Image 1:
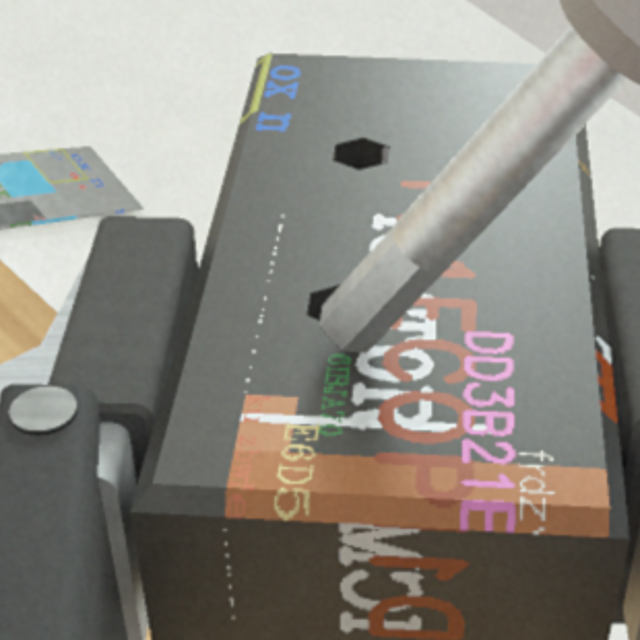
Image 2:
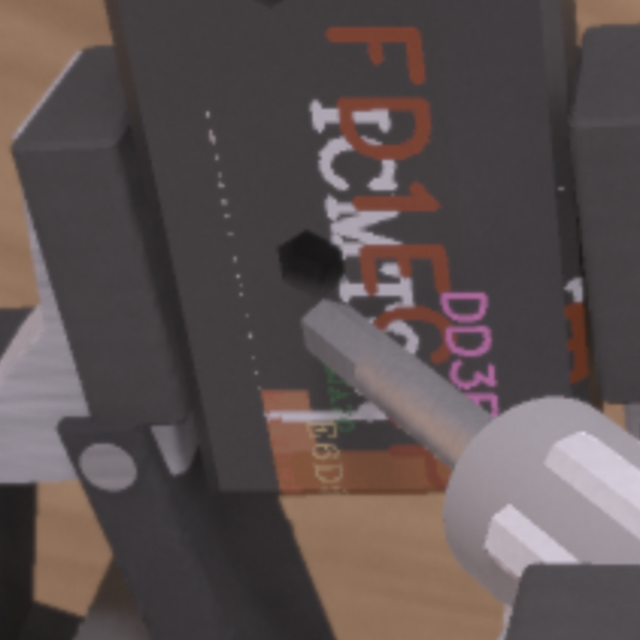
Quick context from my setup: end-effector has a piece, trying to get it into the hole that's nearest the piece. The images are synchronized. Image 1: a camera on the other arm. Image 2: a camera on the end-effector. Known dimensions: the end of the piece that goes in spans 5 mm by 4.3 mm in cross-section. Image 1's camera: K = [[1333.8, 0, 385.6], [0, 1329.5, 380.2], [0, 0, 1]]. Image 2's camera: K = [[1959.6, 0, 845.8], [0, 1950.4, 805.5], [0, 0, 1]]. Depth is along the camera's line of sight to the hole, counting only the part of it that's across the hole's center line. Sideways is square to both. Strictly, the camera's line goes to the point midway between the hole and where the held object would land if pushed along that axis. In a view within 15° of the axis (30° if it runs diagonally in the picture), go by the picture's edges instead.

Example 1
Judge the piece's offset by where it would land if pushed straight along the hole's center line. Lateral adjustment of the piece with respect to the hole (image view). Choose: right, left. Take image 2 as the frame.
Left
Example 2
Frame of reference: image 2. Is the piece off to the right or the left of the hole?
It's off to the right.
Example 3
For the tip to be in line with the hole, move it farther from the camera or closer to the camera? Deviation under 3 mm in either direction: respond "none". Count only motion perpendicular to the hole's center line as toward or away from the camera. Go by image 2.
Closer
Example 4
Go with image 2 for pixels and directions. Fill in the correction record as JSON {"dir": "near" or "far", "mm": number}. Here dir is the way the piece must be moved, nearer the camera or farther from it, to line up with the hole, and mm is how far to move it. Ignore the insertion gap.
{"dir": "near", "mm": 4.0}
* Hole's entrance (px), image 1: (340, 305)
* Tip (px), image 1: (342, 331)
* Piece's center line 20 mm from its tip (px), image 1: (509, 150)
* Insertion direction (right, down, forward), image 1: [-0.01, 0.75, 0.66]
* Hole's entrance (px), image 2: (312, 264)
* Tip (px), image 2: (326, 326)
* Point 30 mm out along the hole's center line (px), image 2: (241, 444)
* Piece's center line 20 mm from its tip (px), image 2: (445, 422)
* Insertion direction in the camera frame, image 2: [-0.05, -0.63, 0.78]
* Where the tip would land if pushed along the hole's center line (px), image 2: (328, 319)
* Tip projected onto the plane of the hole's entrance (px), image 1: (342, 344)
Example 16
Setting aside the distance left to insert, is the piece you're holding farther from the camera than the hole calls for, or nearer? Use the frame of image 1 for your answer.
Nearer
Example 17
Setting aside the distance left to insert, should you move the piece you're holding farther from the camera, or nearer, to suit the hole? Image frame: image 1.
Farther
